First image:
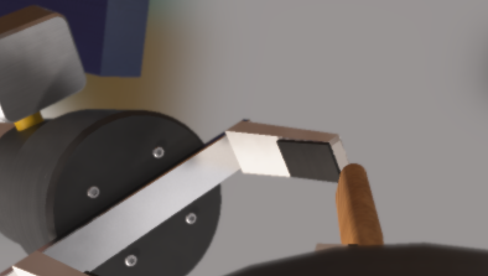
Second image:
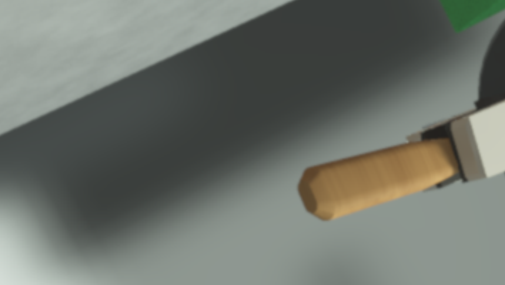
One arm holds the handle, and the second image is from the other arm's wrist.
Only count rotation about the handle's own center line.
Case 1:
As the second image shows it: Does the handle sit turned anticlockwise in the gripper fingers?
yes
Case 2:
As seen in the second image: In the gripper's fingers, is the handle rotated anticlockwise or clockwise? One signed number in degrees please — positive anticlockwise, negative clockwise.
11
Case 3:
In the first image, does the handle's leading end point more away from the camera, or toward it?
away
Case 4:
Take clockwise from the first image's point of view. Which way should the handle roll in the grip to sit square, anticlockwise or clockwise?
anticlockwise
